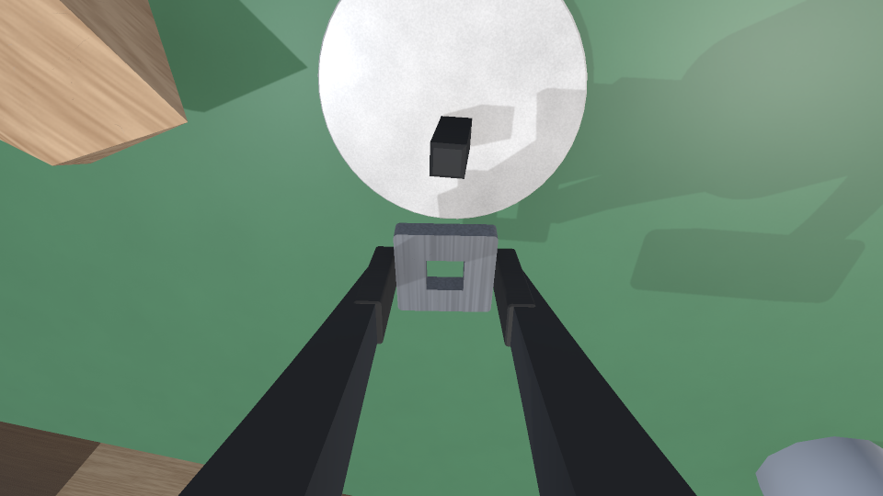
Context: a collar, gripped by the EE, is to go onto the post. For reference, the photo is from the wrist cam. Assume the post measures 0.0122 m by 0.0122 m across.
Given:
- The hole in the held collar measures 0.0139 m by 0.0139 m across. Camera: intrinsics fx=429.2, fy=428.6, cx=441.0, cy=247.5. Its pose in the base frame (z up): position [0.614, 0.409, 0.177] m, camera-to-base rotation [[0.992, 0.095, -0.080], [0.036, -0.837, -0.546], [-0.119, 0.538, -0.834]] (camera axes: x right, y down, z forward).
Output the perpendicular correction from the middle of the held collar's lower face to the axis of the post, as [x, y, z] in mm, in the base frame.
[-1.3, 39.1, 0.0]
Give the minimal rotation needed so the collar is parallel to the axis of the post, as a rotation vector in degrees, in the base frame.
[-3, -6, 0]
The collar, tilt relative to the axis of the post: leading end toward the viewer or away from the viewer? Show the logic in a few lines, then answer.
If it were straight, the collar would be seen about 35° from end-on
It's seen about 38° from end-on
Its back end leans 38 - 35 = 3° away from the viewer, so its leading end points toward the viewer
Answer: Toward
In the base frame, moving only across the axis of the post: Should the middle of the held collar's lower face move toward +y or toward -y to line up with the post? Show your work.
Move to the right ≈ -7.5 mm, along [0.99, -0.16, 0.00]
Move away from the viewer ≈ -38.5 mm, along [-0.16, -0.99, 0.00]
y: -7.5 × -0.16 + -38.5 × -0.99 = 39.3 mm
Answer: +y
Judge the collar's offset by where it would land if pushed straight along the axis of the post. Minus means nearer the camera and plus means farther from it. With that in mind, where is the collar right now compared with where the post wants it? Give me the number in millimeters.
+38.5 mm
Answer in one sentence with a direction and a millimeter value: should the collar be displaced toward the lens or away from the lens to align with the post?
It should be displaced 38.5 mm toward the lens.
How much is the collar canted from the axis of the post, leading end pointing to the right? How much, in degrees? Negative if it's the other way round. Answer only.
-6
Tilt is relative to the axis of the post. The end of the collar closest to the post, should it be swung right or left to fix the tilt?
It should be swung right.
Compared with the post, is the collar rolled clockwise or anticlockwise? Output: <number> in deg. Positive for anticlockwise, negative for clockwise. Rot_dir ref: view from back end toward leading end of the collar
1
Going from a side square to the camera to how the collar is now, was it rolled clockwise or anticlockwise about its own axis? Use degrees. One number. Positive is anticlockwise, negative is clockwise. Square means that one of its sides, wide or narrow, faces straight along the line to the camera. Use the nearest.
0
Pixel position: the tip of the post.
(447, 162)
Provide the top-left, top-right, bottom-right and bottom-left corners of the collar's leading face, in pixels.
(395, 222), (496, 224), (489, 298), (400, 296)
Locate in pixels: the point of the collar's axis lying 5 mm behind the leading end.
(445, 271)
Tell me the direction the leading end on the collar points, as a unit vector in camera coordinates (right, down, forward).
[0.02, -0.59, 0.80]
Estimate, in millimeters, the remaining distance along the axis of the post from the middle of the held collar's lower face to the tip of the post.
3.0 mm
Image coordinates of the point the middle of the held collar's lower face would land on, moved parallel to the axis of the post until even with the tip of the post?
(446, 258)
